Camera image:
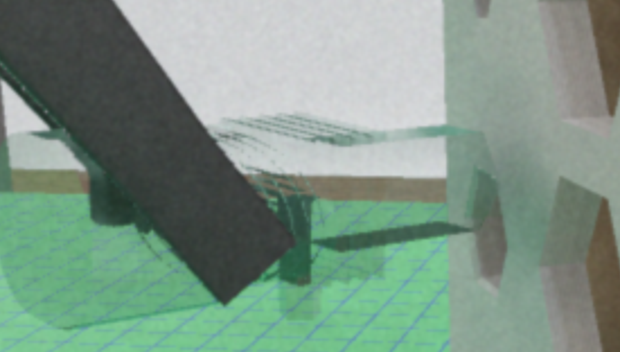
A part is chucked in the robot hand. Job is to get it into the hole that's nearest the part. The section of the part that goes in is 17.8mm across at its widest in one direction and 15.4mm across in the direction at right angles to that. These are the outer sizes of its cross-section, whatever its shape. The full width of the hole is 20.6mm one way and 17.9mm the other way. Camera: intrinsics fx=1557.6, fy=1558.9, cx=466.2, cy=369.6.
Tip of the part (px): (464, 176)
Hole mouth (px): (485, 231)
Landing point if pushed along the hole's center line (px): (493, 174)
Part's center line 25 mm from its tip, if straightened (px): (308, 189)
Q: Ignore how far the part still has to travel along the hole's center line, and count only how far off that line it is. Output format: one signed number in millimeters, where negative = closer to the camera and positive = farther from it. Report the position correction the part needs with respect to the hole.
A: 6.7
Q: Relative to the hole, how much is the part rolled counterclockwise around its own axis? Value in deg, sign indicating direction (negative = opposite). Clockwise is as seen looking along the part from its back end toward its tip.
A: -1
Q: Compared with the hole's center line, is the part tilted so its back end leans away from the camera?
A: No
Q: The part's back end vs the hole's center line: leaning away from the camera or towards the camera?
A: Towards
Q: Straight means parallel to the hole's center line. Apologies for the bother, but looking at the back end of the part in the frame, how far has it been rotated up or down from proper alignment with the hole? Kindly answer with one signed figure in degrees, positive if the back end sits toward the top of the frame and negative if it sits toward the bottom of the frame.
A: -3°
